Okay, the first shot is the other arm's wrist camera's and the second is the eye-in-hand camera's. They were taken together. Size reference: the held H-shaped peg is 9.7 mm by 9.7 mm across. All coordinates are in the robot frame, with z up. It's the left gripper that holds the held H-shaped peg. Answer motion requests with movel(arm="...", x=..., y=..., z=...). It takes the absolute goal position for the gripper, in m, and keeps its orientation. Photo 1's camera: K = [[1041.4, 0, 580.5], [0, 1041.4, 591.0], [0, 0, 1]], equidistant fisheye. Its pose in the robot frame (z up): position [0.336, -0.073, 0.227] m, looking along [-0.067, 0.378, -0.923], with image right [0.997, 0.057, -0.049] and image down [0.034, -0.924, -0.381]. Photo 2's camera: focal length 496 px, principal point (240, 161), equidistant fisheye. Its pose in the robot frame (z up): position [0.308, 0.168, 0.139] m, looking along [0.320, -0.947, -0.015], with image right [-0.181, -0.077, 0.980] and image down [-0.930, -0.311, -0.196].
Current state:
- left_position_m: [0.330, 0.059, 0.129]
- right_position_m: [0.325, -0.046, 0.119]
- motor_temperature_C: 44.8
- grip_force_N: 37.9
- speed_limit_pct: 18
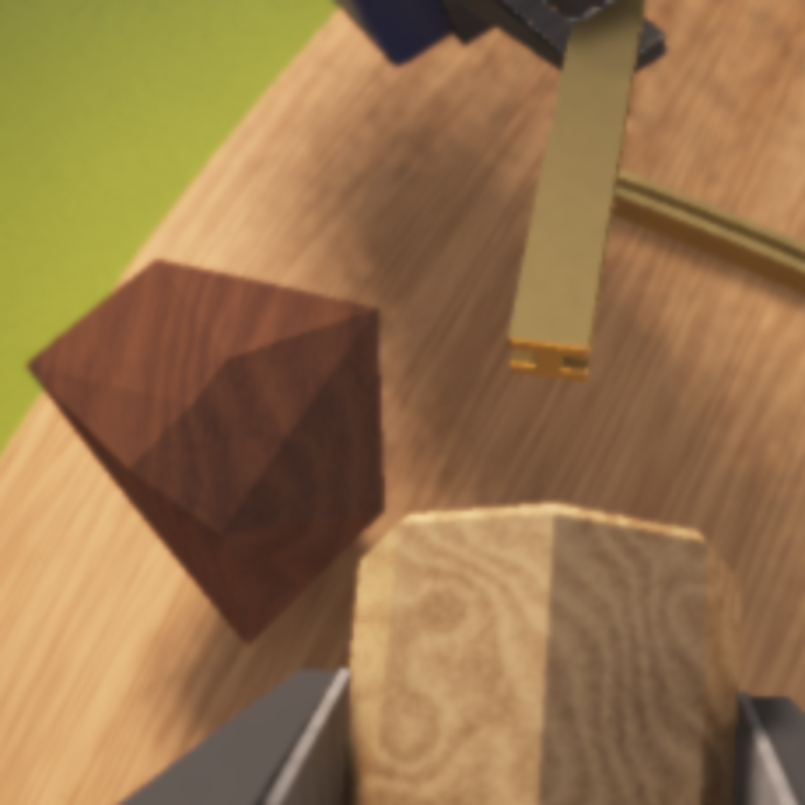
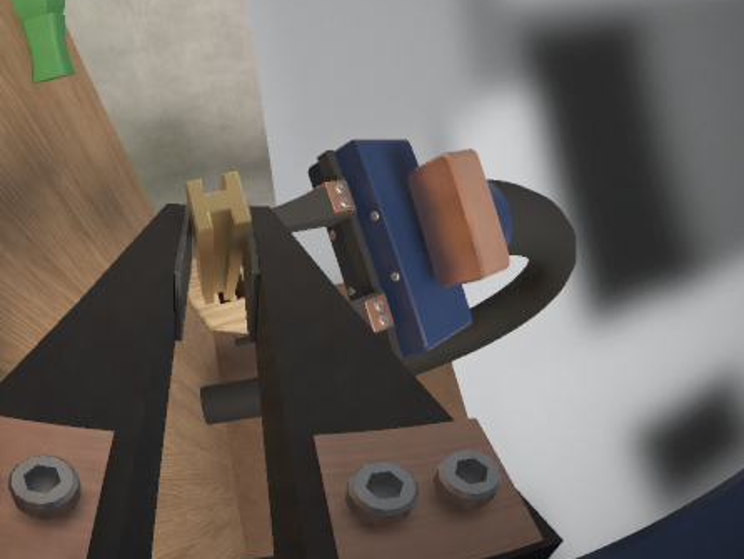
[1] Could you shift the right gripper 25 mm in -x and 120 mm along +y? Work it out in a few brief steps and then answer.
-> Now at [0.325, -0.046, 0.119]
Move by [-0.025, 0.120, 0.000]
x: 0.325 - 0.025 = 0.300
y: -0.046 + 0.120 = 0.074
z: 0.119 + 0.000 = 0.119
Answer: movel(arm="right", x=0.300, y=0.074, z=0.119)

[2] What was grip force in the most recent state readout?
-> 37.9 N
